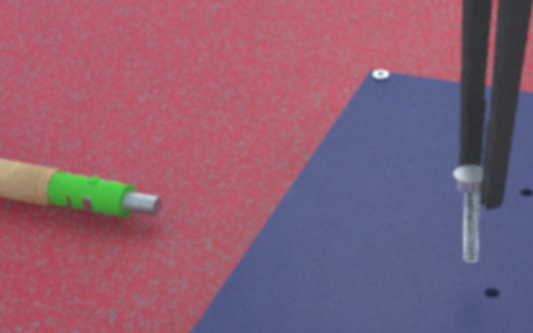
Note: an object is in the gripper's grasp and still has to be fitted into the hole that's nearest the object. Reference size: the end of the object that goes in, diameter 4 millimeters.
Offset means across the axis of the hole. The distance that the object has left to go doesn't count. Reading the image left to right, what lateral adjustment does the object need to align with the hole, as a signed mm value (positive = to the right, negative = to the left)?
+6 mm

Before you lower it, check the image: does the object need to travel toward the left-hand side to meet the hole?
No

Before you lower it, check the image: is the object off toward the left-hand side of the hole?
Yes

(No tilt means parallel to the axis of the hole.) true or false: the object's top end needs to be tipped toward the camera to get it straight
true

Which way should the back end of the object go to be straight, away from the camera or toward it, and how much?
Toward the camera, 5 degrees.

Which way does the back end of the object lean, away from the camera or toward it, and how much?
Away from the camera, 5 degrees.

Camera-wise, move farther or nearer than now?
Nearer

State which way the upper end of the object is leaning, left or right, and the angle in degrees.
Left, 2 degrees

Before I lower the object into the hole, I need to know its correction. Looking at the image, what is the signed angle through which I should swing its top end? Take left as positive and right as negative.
-2°
